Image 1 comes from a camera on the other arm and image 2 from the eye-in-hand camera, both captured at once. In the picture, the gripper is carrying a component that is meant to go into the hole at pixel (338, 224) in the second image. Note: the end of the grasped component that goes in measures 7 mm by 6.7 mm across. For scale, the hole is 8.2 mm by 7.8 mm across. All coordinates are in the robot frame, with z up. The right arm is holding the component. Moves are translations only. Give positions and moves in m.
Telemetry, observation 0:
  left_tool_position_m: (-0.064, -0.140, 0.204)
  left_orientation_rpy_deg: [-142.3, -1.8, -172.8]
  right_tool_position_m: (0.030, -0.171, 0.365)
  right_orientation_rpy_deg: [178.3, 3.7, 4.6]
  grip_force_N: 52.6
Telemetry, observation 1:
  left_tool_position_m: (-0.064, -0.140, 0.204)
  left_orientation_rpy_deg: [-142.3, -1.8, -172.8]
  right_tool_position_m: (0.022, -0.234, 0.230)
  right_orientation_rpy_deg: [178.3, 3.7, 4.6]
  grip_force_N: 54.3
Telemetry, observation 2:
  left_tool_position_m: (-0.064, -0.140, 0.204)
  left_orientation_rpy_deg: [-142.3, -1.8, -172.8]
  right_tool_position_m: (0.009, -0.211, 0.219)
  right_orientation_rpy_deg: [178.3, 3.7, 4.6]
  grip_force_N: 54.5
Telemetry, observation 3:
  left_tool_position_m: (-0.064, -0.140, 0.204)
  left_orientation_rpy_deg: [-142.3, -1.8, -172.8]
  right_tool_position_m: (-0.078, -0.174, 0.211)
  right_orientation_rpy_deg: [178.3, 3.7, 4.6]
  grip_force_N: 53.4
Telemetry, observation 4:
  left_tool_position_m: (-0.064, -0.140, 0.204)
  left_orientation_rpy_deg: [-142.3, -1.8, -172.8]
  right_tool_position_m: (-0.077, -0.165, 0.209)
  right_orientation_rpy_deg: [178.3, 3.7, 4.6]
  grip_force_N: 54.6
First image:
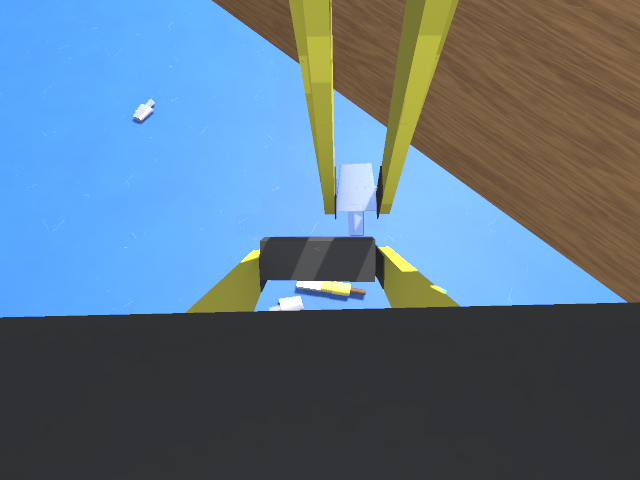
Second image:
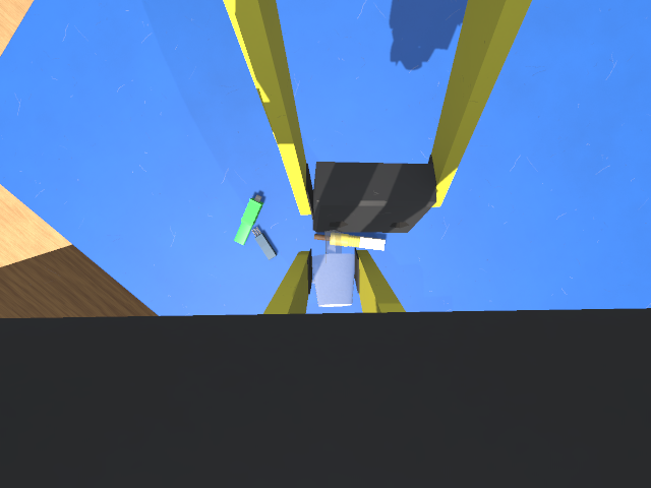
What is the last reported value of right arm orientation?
[178.3, 3.7, 4.6]
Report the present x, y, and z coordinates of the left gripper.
(-0.064, -0.140, 0.204)
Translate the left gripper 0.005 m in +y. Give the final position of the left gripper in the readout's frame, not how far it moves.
(-0.064, -0.135, 0.204)
